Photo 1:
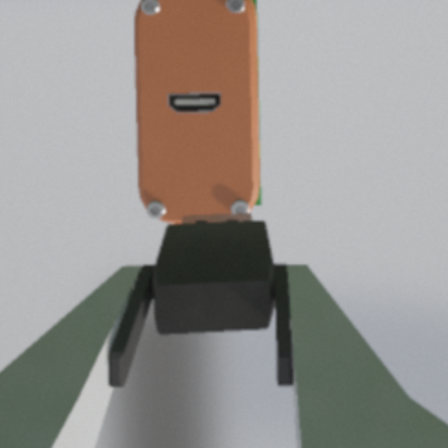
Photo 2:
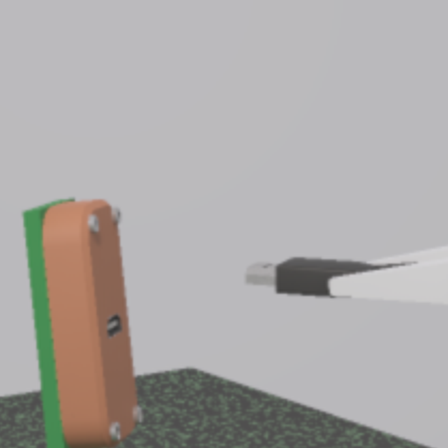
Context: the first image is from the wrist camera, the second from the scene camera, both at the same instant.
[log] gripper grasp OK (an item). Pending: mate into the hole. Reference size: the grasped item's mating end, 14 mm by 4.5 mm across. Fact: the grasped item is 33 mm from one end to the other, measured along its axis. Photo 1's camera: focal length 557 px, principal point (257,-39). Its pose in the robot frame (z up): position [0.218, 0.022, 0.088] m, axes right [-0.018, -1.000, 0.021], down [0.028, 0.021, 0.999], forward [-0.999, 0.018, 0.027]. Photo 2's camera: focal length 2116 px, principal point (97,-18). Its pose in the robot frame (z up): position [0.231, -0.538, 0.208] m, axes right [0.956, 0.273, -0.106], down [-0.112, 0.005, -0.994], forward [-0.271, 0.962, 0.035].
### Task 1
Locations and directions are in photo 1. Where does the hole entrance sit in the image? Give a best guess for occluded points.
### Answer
(194,102)
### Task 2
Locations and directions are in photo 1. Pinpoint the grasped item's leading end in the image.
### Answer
(217,225)
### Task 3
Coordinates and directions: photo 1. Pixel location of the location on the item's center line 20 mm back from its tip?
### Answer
(215,267)
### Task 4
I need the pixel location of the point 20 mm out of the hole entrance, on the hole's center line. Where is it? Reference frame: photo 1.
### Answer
(184,125)
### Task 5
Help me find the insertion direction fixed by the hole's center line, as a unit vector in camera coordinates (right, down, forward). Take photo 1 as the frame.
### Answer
[0.02, -0.03, 1.00]
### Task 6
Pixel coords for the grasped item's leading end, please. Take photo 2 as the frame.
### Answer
(252,272)
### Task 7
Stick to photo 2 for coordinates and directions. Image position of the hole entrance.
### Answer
(114,325)
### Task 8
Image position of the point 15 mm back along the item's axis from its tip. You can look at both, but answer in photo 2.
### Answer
(305,276)
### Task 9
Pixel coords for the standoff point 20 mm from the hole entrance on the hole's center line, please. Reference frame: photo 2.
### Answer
(182,320)
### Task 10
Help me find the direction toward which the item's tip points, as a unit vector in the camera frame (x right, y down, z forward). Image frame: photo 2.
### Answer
[-0.94, -0.02, 0.34]
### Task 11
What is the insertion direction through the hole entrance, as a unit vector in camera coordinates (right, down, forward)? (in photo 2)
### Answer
[-0.96, 0.11, 0.27]
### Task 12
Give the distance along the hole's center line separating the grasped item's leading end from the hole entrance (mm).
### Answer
44
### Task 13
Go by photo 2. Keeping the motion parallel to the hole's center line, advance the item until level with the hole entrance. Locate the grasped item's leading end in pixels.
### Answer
(99,284)
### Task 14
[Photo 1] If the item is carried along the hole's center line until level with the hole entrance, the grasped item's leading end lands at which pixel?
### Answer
(231,147)
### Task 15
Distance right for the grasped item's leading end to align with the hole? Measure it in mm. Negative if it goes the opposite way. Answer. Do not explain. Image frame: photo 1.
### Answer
-14
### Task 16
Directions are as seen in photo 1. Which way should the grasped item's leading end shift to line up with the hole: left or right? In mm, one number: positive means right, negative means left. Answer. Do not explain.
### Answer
-14
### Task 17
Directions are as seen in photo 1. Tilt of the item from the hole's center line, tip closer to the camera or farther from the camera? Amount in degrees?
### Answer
9 degrees farther
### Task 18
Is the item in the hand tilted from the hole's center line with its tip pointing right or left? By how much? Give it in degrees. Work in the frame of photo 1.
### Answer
2 degrees left
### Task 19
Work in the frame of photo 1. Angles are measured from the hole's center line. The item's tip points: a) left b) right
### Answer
a
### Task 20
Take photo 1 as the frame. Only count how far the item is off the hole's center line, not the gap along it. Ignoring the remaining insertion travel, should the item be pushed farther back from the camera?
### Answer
No.
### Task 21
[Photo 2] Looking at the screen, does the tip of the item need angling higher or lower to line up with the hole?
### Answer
Lower
